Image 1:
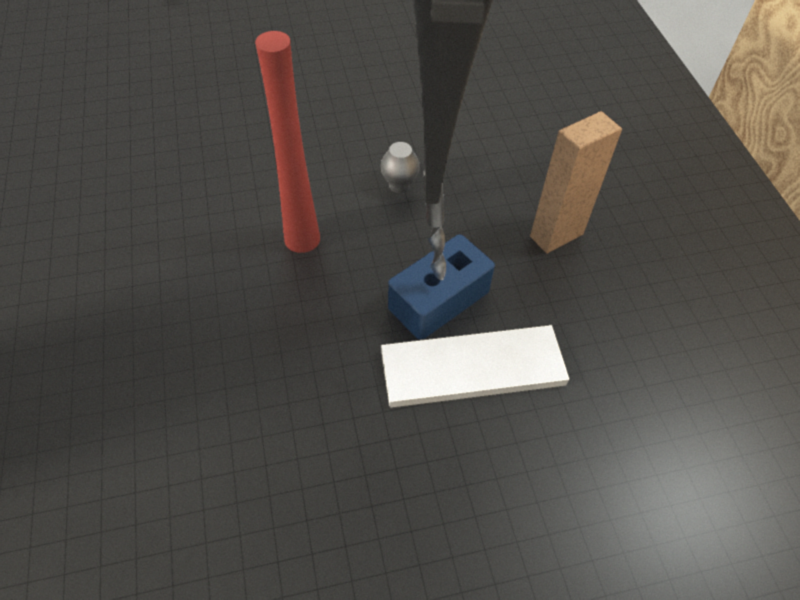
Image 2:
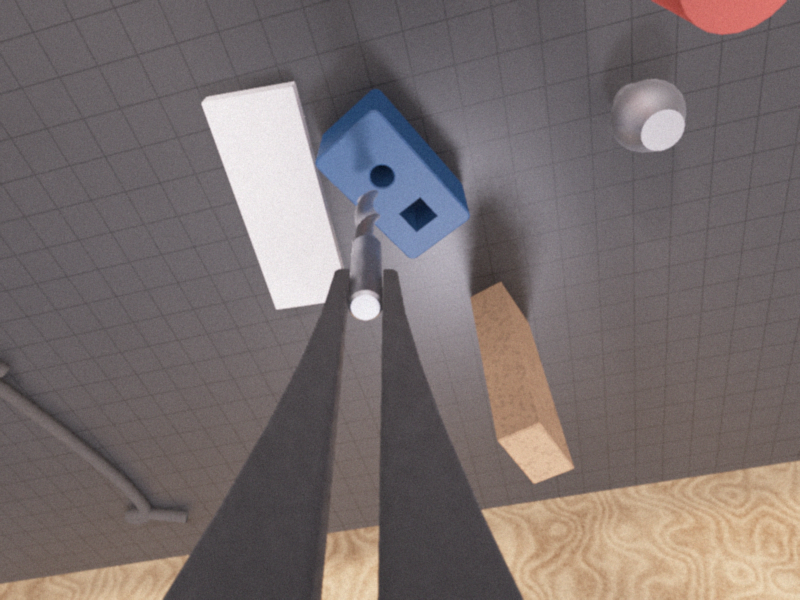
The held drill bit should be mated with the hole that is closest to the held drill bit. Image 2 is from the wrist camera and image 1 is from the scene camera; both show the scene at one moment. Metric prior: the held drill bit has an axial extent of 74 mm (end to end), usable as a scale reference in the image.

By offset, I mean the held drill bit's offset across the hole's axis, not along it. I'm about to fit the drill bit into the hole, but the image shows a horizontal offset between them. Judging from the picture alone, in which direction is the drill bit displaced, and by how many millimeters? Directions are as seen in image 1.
Right, 3.2 mm.
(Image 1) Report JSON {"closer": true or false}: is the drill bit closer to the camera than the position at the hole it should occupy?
{"closer": true}
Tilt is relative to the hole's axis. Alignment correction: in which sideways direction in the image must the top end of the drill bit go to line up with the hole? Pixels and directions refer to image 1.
Right
